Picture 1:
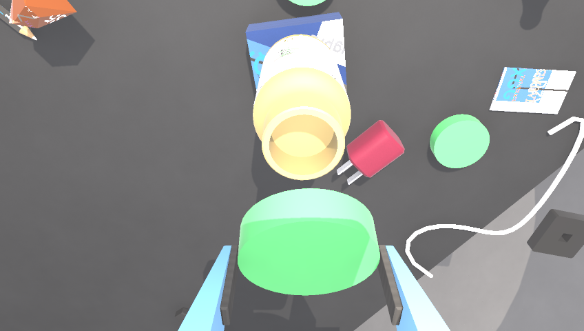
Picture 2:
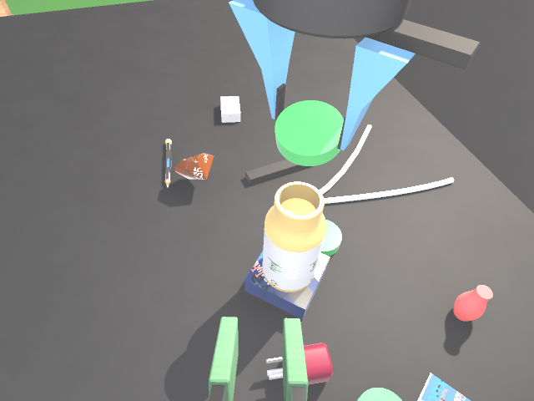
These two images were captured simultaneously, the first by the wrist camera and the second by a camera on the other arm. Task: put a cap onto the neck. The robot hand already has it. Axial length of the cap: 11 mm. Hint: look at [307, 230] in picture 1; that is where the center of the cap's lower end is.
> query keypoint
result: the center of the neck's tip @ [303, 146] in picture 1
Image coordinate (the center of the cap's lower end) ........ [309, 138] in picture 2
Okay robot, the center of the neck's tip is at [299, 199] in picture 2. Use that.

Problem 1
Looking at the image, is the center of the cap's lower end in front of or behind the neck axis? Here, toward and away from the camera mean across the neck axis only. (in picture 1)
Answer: in front
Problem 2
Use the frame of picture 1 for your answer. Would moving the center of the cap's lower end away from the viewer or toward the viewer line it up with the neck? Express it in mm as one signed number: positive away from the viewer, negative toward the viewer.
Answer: +1.2
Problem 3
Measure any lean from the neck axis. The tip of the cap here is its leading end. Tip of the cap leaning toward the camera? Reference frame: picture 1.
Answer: Yes
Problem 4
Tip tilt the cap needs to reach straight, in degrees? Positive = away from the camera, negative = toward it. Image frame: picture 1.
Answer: +15°
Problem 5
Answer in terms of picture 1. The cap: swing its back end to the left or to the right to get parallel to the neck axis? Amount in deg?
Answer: 0°
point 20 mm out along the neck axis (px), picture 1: [304, 169]
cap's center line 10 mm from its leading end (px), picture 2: [309, 128]
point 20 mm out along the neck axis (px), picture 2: [302, 181]
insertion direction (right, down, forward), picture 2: [-0.03, 0.65, 0.76]
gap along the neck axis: 58.5 mm
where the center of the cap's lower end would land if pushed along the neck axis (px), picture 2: [299, 198]
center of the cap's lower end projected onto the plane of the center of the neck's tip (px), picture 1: [302, 143]
